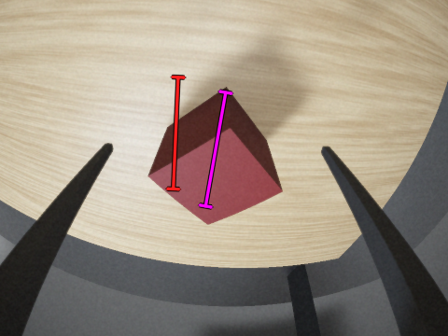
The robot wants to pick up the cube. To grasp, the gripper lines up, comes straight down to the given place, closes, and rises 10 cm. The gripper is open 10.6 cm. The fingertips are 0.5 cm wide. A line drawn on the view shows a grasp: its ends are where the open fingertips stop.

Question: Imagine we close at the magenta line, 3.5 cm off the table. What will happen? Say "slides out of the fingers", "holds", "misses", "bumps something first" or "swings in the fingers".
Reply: holds
